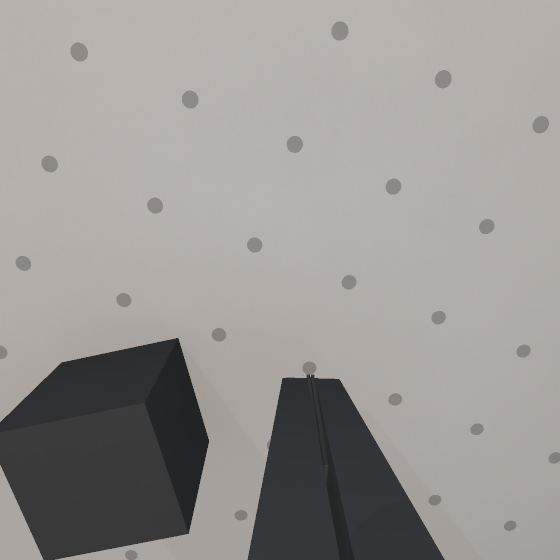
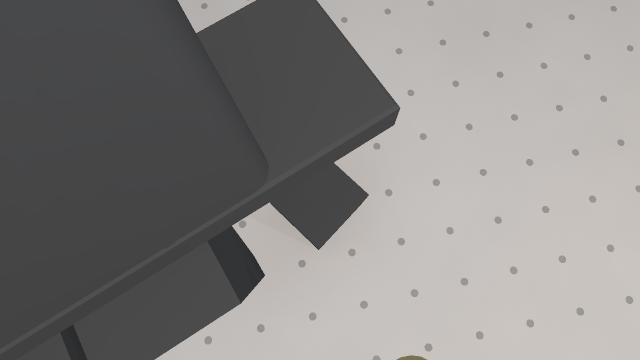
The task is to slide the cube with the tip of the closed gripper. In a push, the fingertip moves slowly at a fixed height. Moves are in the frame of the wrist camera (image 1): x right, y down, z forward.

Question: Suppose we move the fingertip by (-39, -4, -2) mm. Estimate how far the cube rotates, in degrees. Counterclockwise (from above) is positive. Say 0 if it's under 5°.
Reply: 22

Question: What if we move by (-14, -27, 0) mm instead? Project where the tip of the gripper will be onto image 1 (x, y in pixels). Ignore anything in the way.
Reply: (247, 274)

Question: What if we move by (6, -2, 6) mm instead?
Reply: (332, 376)
